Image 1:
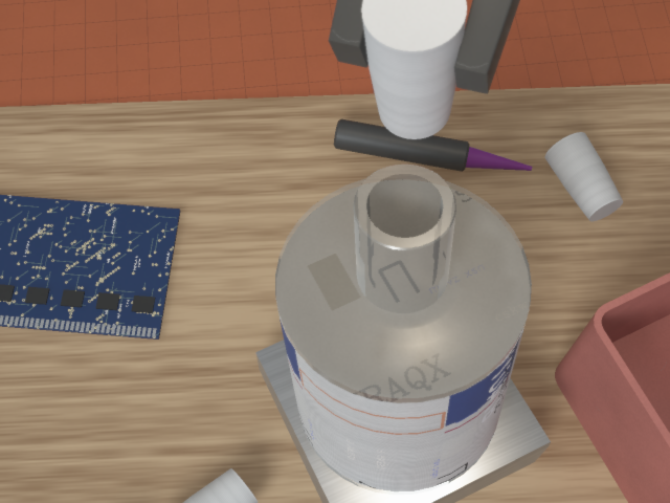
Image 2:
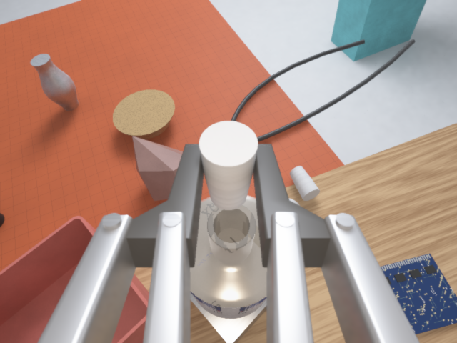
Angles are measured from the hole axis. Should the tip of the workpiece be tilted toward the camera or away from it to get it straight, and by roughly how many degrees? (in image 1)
Toward the camera, 6°

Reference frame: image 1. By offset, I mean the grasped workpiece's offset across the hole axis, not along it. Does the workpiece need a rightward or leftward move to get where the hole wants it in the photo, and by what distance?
Leftward, 1 mm

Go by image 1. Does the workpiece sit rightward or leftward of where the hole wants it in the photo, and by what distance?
Rightward, 1 mm

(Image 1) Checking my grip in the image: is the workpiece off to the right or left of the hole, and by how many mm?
Right, 1 mm

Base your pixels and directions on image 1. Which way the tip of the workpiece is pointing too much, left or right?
It points too much to the right.

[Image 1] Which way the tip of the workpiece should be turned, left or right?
It should be turned to the left.
